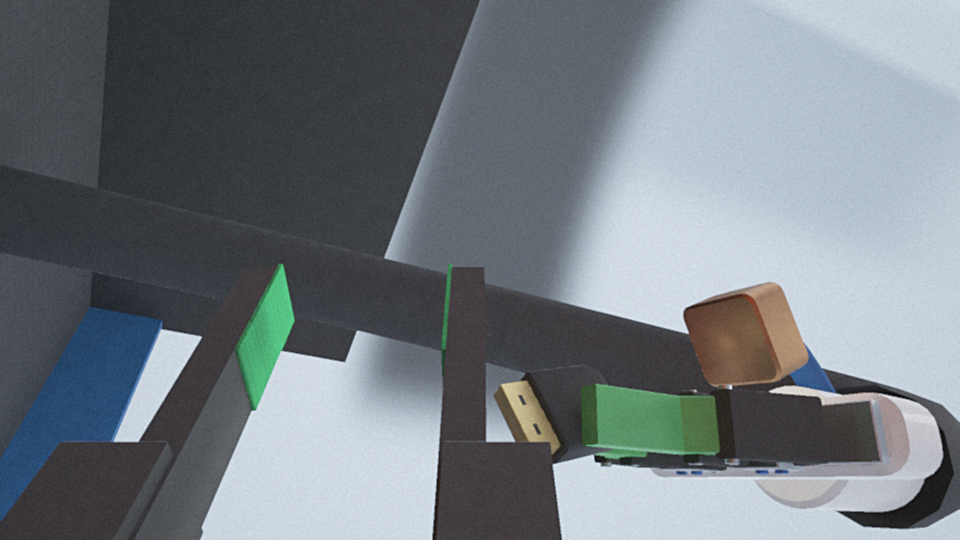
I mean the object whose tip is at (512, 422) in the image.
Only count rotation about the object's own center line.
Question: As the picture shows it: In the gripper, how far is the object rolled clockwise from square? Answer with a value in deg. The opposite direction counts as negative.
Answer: -28
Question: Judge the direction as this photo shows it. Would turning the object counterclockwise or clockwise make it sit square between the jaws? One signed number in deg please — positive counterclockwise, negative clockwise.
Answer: -28
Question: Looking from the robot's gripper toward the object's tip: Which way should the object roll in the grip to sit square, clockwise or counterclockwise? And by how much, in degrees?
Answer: 28 deg counterclockwise
